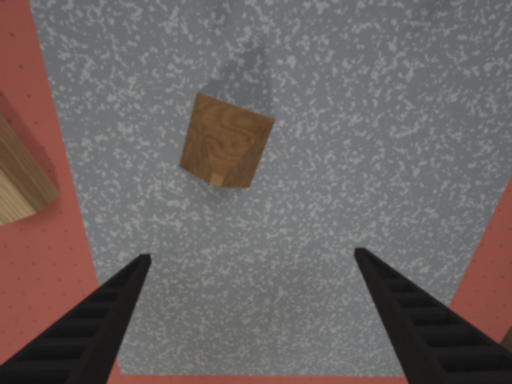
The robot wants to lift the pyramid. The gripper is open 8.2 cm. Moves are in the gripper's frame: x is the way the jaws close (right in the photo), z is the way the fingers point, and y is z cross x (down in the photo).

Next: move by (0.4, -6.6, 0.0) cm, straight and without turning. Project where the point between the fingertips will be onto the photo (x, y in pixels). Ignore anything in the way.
(262, 78)

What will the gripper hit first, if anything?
Nothing

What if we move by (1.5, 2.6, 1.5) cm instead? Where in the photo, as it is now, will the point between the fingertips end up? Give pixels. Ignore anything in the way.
(283, 276)
